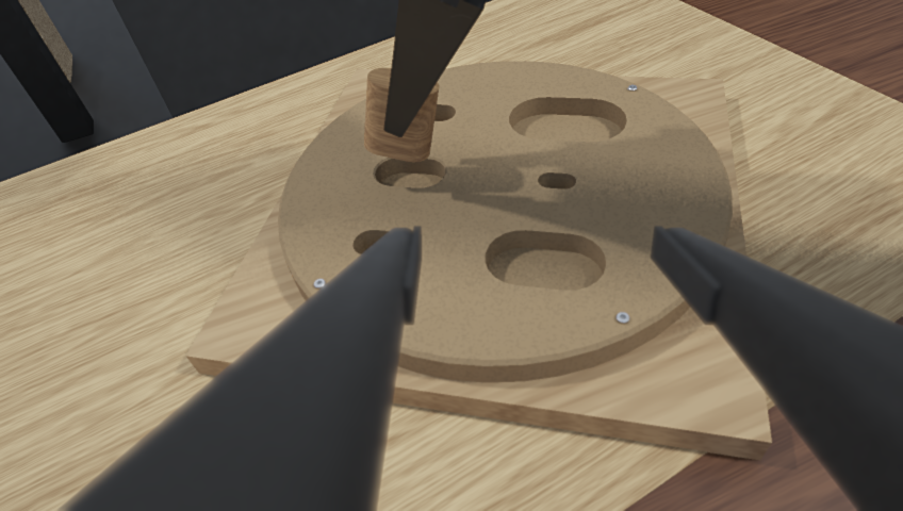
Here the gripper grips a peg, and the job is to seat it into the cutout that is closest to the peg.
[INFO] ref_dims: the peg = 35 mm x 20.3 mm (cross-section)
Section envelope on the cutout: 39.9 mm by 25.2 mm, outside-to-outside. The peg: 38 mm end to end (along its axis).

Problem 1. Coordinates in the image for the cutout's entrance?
(409, 170)
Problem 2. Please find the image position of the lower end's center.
(397, 147)
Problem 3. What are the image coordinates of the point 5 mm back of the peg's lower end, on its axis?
(397, 139)
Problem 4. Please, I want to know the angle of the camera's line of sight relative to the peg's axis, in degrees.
56°
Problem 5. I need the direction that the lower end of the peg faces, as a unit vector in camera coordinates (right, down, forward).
[-0.14, 0.72, 0.68]
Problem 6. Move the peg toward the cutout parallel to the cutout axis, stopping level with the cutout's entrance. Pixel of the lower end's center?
(403, 177)
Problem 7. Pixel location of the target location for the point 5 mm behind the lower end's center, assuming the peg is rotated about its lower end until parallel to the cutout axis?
(395, 140)
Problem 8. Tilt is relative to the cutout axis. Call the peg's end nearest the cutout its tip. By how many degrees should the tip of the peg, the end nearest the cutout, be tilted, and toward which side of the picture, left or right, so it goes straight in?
14° to the right
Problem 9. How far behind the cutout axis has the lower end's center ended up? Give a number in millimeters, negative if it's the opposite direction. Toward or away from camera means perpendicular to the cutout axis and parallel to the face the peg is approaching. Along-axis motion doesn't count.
-5.0
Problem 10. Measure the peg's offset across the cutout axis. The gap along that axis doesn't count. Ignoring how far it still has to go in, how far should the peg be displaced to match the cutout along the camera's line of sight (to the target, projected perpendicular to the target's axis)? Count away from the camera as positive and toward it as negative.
+5.0 mm
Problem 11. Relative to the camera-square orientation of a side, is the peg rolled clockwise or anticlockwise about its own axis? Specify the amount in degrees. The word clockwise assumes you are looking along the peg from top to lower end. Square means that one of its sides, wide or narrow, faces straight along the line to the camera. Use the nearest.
Clockwise, 10°
